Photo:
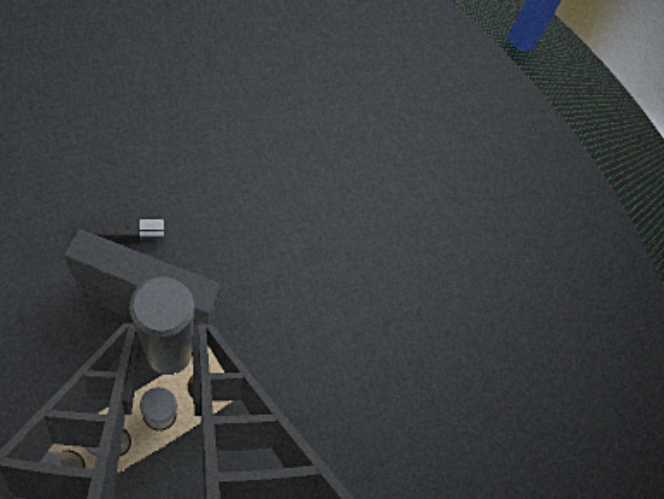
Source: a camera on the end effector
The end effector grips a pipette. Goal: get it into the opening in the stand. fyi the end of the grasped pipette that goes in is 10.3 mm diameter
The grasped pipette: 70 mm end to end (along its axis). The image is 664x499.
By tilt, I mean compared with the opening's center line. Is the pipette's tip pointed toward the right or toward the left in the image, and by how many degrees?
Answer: Toward the right, 3°
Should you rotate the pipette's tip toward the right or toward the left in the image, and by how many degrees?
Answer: Toward the left, 3°
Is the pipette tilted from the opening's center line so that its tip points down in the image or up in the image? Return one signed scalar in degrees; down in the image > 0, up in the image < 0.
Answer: 1
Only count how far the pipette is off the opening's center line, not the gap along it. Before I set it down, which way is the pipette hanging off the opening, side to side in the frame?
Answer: Left
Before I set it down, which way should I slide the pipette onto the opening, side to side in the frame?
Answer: Right
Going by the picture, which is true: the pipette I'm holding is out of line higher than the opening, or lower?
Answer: lower
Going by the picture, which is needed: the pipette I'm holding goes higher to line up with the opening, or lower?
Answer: higher
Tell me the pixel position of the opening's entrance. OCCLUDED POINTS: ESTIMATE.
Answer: (203, 386)
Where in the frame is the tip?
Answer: (172, 373)
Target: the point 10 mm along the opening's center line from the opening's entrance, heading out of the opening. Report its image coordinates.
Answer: (205, 383)
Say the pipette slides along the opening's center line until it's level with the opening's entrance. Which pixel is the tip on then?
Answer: (170, 389)
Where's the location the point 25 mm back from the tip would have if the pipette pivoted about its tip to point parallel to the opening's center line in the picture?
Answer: (173, 357)
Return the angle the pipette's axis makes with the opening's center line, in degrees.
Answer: 3
